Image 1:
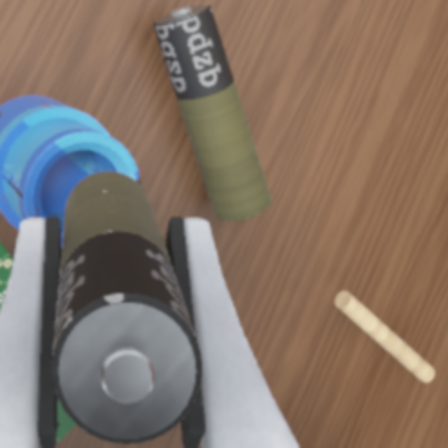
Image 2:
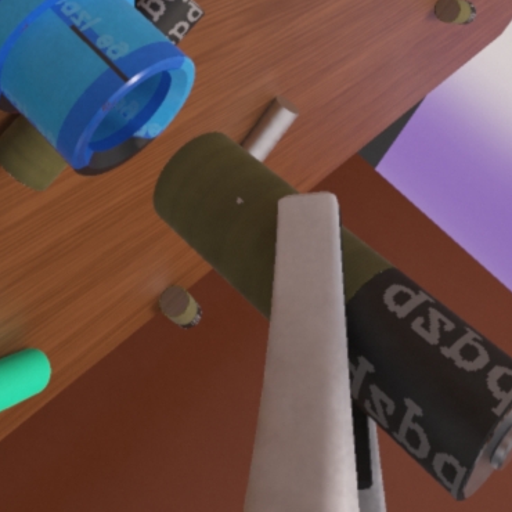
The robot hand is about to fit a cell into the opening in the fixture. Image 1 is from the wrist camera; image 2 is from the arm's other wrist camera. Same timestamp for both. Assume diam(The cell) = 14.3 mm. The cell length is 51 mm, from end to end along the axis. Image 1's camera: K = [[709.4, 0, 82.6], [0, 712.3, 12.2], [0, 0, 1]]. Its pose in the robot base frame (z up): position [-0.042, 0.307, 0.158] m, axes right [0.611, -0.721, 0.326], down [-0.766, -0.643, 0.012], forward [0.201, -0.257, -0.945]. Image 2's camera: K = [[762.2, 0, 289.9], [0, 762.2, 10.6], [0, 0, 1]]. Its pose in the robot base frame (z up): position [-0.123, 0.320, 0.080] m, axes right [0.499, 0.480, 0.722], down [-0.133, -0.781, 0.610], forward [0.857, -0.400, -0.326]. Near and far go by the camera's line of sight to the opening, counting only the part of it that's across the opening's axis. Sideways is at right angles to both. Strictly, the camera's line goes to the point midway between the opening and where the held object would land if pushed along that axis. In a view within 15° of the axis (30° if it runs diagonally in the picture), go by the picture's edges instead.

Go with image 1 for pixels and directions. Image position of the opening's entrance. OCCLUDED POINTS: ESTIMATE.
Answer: (84, 194)
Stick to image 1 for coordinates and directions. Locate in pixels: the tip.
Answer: (108, 213)
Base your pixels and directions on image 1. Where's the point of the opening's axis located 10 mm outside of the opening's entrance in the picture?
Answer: (104, 209)
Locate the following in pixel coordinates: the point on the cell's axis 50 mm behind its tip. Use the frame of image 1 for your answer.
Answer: (127, 371)
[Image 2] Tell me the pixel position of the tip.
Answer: (193, 175)
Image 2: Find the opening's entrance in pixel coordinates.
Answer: (138, 118)
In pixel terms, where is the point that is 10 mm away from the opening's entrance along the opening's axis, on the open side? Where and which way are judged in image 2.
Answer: (185, 165)
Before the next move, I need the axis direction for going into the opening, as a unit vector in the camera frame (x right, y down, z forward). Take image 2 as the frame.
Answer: [-0.72, -0.61, 0.33]
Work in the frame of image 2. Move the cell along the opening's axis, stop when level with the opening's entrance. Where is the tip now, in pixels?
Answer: (137, 119)
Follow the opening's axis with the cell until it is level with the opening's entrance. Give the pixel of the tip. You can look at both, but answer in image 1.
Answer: (84, 195)
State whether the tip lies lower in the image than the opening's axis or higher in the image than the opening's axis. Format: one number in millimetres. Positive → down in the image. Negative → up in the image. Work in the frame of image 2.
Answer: 0.2
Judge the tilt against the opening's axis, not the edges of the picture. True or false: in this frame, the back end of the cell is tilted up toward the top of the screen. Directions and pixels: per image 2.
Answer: True
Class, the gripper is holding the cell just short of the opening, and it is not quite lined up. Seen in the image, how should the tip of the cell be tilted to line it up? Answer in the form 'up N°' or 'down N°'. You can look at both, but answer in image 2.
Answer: up 3°
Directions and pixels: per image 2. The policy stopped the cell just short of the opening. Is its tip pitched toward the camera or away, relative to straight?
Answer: Its tip is pitched away from the camera.
